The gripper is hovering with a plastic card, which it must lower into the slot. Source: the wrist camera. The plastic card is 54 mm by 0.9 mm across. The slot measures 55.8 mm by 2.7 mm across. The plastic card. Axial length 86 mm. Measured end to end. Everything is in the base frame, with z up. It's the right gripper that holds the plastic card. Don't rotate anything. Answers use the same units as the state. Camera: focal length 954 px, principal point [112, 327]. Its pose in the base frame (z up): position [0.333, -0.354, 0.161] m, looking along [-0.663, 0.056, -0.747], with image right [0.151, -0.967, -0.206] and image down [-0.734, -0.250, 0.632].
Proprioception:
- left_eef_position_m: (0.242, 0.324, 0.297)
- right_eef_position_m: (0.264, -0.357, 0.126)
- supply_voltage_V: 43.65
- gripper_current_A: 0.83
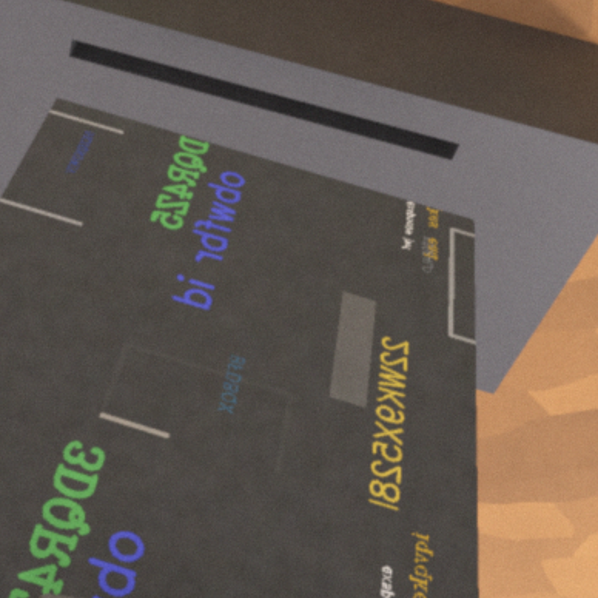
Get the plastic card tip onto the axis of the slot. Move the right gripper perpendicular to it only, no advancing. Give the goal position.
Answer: (0.263, -0.356, 0.126)
